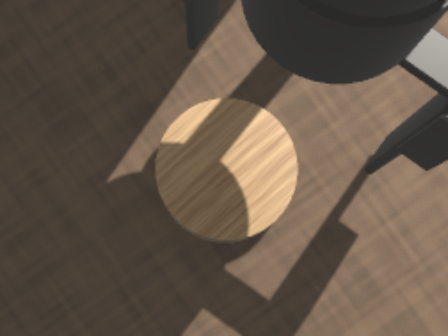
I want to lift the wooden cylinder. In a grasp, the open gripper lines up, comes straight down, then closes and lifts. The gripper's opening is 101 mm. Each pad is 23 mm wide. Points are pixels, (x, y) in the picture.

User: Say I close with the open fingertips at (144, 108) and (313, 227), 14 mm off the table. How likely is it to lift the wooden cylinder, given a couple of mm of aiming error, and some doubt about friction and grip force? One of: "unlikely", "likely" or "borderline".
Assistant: likely
